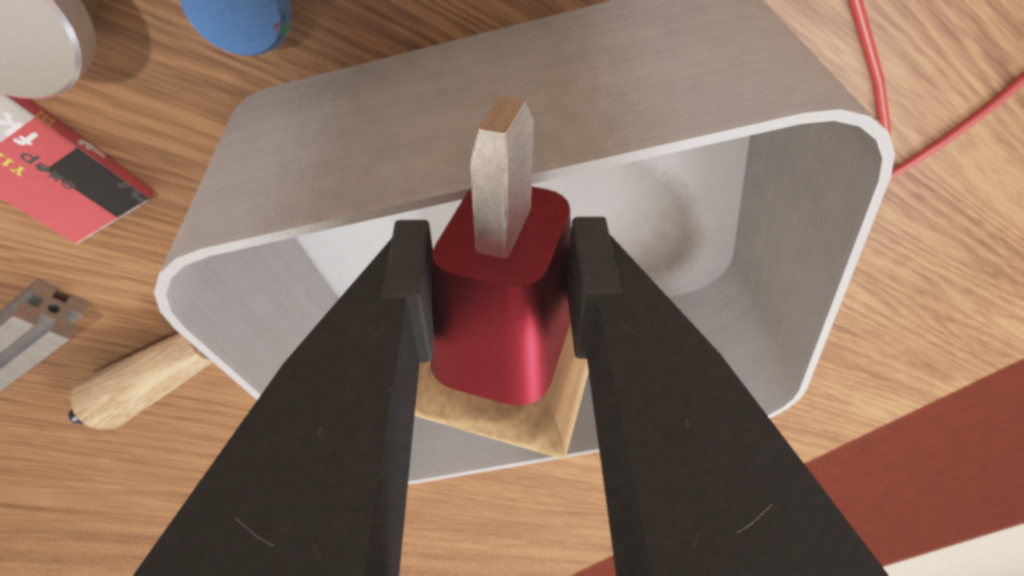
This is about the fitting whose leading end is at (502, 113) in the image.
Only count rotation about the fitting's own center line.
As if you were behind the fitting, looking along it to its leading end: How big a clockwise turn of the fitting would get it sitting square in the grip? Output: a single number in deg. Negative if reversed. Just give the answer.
19.2

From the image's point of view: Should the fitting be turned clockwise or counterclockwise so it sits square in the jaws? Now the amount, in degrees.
19.2° counterclockwise

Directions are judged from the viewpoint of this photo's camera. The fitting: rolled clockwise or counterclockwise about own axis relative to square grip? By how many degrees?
19.2° clockwise

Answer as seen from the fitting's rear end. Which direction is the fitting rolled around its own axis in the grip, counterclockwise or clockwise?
Counterclockwise
